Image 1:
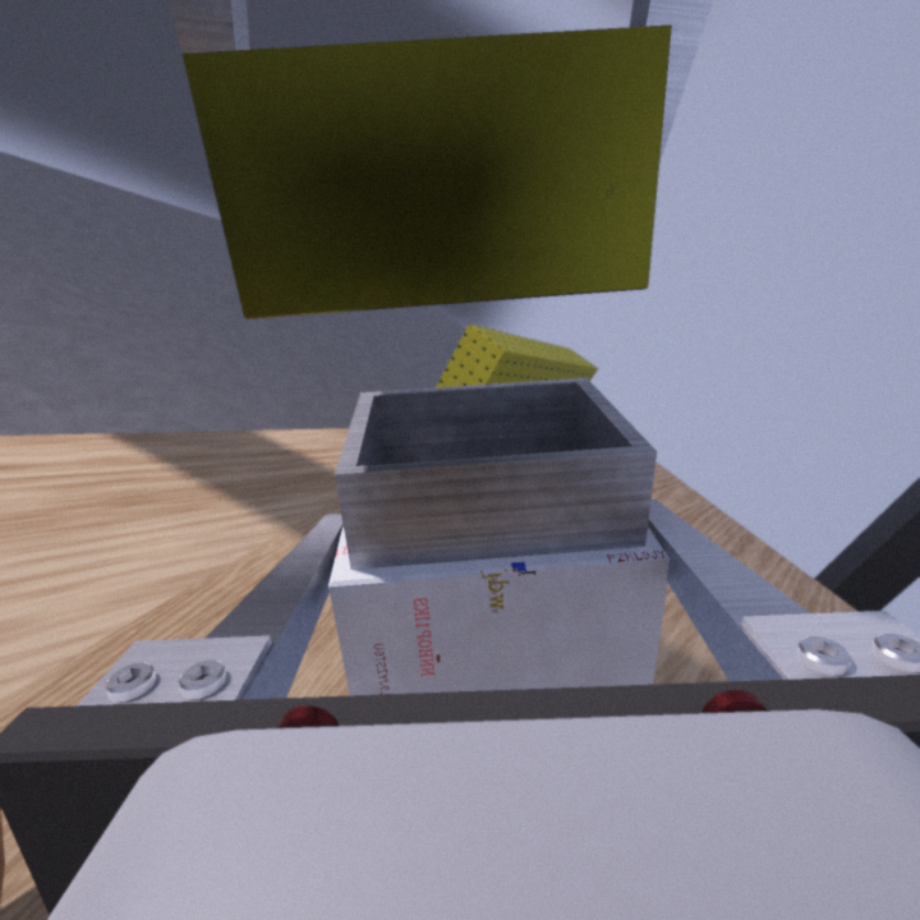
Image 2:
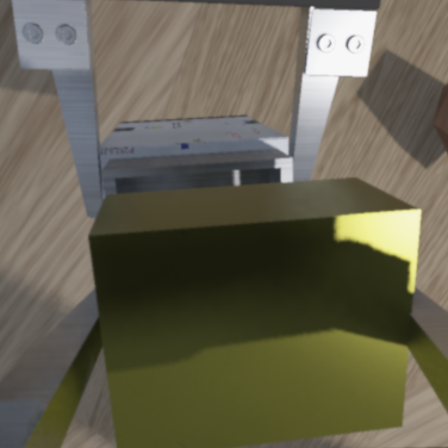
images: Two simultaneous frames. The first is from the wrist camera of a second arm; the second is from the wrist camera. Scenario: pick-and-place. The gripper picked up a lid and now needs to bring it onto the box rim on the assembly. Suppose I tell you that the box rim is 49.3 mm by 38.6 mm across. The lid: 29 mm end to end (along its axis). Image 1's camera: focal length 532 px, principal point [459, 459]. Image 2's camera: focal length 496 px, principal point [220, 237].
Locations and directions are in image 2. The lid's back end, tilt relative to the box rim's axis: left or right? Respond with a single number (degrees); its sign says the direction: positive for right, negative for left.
0.8
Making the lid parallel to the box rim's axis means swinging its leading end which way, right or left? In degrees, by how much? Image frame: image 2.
right, 0.8°
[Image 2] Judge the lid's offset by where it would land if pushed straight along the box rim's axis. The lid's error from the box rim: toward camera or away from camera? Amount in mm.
Away from camera, 4.7 mm.
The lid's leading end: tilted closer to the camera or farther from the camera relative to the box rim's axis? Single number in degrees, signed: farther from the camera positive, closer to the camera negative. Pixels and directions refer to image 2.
-0.1
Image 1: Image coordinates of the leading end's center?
[442, 282]
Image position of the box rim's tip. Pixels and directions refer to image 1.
[484, 417]
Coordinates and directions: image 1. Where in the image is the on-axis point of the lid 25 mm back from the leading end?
[430, 109]
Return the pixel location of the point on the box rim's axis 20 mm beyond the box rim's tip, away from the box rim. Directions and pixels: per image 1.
[480, 306]
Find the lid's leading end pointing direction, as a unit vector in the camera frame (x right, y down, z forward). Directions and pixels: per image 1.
[0.06, 0.90, 0.44]
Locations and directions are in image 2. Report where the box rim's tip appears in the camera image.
[202, 234]
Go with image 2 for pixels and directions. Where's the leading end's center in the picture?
[237, 278]
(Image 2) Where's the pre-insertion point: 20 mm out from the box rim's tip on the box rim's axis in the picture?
[209, 261]
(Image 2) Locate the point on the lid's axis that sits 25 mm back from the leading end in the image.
[258, 331]
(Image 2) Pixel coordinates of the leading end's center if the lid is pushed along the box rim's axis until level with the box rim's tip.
[225, 245]
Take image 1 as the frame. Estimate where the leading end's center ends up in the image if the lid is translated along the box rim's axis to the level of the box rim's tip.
[450, 412]
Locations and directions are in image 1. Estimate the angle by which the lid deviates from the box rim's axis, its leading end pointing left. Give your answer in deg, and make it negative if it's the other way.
-0.8
